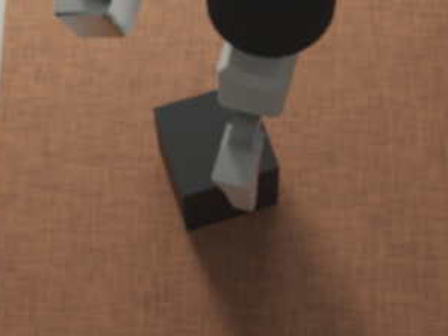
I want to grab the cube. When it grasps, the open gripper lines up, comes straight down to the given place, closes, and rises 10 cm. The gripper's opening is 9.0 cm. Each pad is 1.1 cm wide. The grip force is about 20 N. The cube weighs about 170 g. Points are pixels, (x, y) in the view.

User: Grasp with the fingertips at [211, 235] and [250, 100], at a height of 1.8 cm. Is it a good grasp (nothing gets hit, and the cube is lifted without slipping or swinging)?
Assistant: Yes
